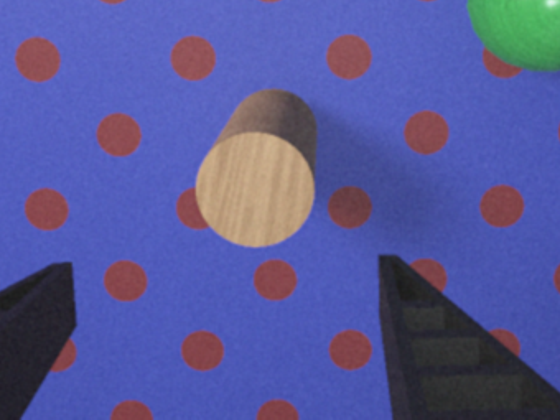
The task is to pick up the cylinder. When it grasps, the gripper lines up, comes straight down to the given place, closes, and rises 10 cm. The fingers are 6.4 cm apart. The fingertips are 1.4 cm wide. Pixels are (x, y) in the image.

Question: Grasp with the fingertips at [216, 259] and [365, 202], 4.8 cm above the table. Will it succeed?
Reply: No
